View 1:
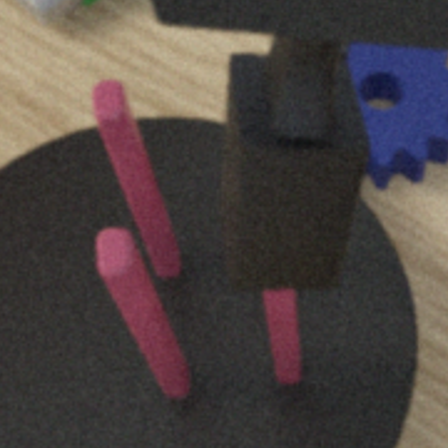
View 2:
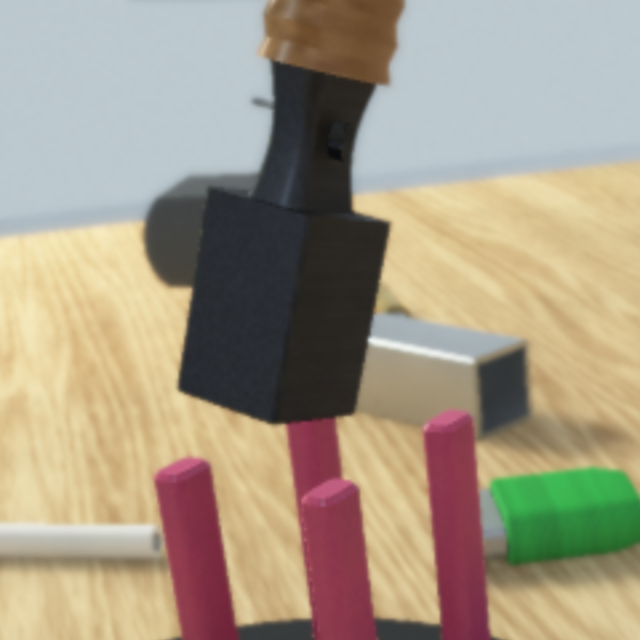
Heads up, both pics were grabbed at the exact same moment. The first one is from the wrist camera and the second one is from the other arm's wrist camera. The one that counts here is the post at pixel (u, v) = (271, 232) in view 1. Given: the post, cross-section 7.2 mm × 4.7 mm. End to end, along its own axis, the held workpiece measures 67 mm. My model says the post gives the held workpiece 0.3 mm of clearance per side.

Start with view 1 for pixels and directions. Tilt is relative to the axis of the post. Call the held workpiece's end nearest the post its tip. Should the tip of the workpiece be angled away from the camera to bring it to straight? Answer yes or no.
yes
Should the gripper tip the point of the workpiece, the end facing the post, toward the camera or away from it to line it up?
Away from it
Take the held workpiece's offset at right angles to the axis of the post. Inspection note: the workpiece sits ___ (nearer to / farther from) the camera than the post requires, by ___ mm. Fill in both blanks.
Nearer to, 9.5 mm
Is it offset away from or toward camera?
Toward
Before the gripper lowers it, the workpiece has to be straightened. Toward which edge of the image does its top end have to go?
Left
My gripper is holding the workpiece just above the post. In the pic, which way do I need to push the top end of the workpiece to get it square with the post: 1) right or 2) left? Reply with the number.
2
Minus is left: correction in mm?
-0.6 mm
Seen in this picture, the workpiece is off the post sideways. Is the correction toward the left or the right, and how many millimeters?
Toward the left, 0.6 mm
